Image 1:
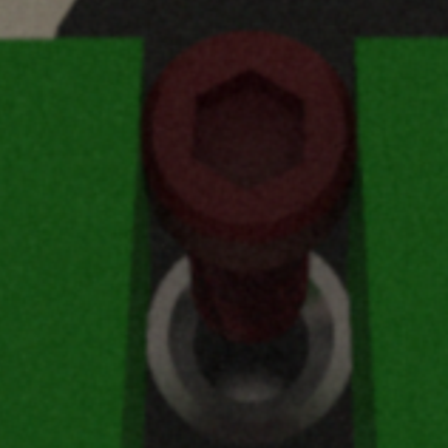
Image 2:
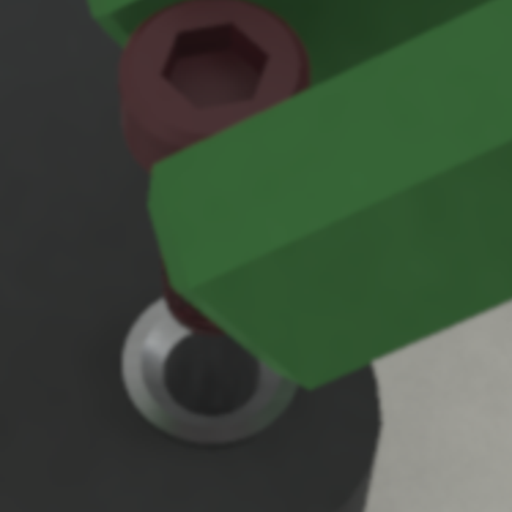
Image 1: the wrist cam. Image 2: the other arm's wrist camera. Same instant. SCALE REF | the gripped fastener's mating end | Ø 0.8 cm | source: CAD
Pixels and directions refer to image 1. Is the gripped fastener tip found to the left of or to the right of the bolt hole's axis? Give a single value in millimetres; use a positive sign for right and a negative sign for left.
-0.1
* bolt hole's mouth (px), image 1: (251, 335)
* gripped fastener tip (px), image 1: (249, 286)
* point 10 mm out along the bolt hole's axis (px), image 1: (251, 295)
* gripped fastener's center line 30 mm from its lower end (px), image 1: (248, 130)
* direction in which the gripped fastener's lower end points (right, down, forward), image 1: [0.00, 0.53, 0.85]
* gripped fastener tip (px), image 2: (212, 294)
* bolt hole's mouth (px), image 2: (211, 362)
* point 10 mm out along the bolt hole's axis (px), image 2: (212, 305)
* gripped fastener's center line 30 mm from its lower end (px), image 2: (215, 67)
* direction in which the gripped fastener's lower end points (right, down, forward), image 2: [-0.01, 0.46, 0.89]
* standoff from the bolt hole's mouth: 12.0 mm
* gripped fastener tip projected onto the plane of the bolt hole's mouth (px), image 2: (211, 363)
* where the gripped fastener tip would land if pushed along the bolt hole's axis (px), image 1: (249, 335)
